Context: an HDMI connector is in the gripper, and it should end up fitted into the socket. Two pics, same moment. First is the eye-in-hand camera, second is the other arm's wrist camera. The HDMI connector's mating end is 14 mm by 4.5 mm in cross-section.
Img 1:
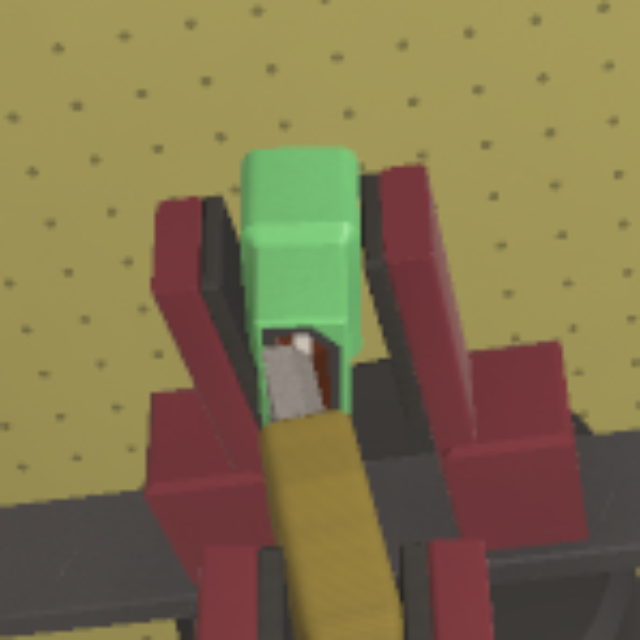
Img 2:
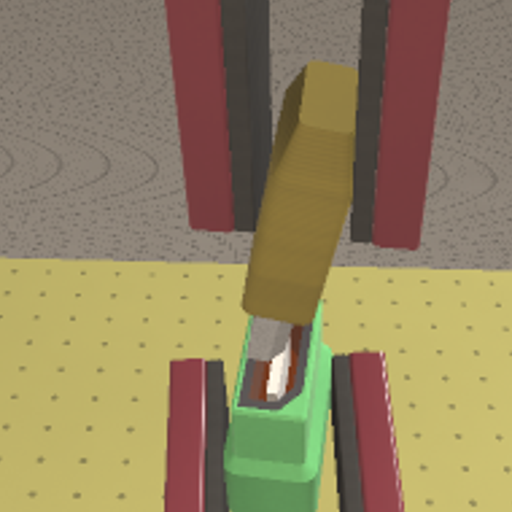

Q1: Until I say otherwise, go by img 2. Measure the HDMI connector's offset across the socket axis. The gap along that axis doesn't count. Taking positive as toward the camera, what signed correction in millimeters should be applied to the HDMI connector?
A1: +3.1 mm

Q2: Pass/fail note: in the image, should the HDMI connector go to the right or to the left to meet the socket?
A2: To the right

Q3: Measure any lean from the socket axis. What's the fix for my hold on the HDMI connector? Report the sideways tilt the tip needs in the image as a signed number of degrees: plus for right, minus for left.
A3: 10°

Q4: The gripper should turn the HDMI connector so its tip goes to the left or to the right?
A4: So the tip goes to the right.
